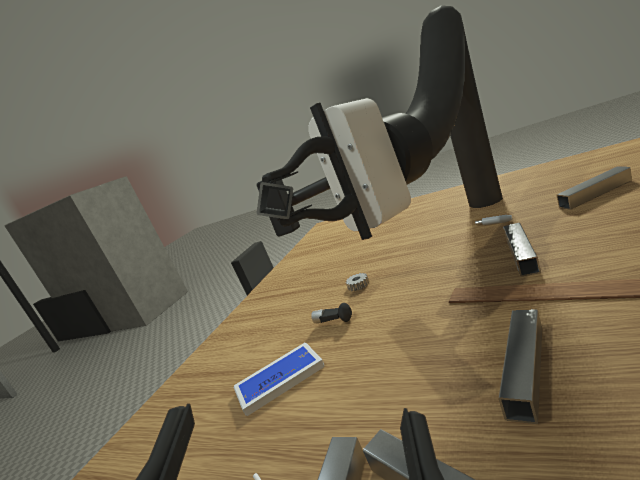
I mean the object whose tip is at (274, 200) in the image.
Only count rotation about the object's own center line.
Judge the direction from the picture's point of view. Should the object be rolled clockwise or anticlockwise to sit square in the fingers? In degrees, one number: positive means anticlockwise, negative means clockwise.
31

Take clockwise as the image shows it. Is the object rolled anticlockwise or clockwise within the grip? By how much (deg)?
clockwise, 31°

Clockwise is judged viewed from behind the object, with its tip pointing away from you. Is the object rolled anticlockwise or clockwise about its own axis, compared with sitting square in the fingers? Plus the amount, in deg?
anticlockwise, 31°
